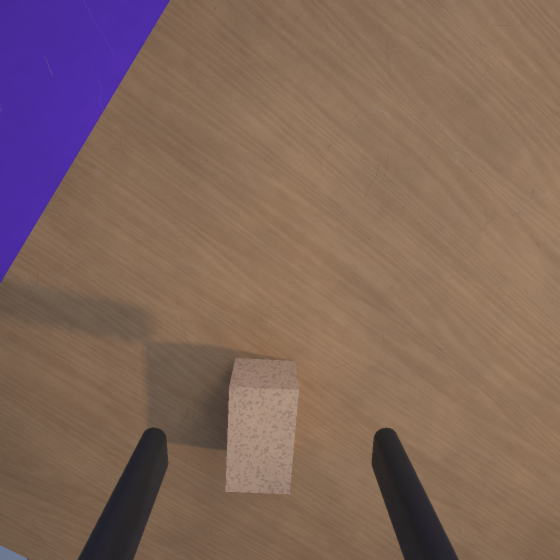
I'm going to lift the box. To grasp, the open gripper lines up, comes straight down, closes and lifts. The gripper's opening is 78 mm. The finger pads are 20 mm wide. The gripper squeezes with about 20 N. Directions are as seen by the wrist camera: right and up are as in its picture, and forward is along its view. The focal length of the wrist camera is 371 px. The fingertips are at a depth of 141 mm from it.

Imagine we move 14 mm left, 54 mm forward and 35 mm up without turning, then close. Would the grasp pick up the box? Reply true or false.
false

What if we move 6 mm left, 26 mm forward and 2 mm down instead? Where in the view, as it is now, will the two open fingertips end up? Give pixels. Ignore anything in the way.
(172, 428) and (345, 428)

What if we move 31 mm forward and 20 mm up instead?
(188, 375) and (355, 375)
